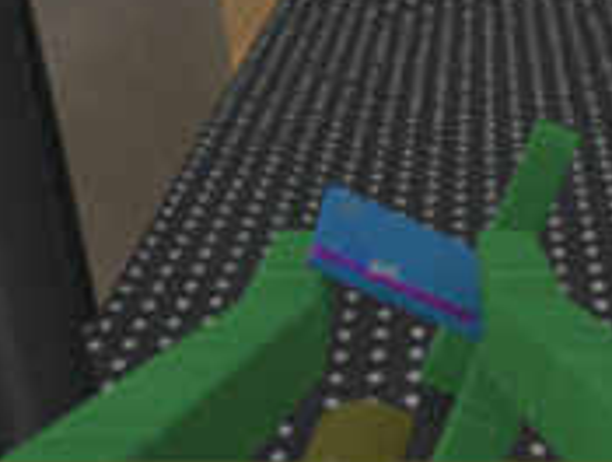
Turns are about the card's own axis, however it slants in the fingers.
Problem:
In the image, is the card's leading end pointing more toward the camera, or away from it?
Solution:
away
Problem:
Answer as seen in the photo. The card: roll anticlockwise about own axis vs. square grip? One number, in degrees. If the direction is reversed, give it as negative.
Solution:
-25
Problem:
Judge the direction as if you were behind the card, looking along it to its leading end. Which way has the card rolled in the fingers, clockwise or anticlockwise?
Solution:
clockwise
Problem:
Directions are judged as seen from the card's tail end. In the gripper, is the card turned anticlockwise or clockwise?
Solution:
clockwise
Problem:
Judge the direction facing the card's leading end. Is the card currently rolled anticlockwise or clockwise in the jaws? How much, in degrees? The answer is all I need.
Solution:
25° anticlockwise
